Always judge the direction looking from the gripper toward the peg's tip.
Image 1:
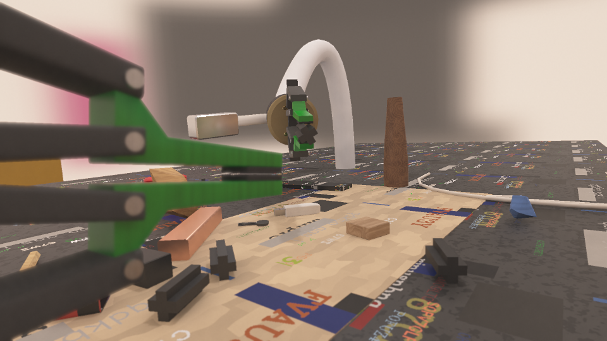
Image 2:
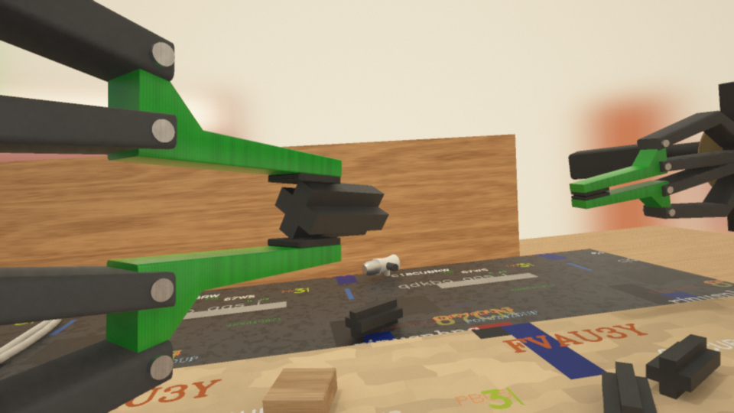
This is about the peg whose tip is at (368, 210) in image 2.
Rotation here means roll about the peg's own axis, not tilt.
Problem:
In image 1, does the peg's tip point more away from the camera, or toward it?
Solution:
Toward
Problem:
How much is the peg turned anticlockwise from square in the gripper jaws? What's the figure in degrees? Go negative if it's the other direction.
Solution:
-30
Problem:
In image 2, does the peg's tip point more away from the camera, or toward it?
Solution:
Away
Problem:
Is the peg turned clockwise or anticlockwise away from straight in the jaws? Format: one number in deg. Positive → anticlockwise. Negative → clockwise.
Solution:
-30
